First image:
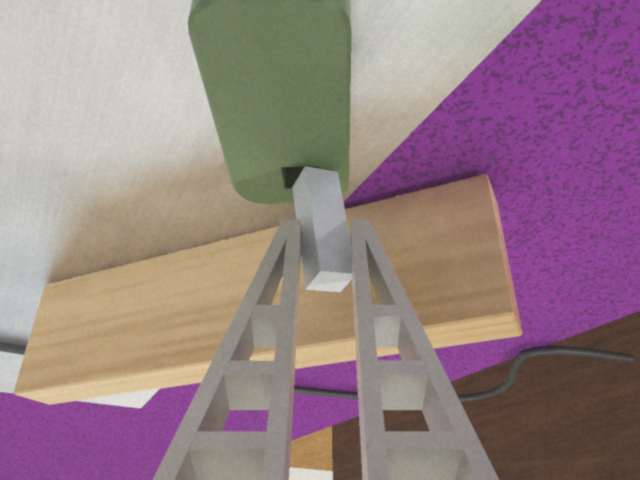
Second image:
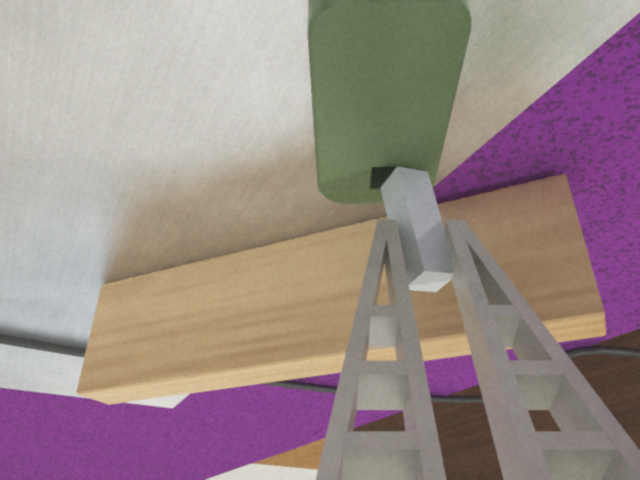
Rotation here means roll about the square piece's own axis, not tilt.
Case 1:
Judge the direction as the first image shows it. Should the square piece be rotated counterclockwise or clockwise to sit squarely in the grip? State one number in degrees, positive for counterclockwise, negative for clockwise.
23

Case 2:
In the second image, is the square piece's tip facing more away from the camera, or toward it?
Away

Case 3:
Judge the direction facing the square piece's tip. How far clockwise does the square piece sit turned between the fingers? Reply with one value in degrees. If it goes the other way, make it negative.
-23

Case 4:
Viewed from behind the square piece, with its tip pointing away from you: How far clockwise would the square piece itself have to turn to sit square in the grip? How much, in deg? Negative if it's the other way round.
-23

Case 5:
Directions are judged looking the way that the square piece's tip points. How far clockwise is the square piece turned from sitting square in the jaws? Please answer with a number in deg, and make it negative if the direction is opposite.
23
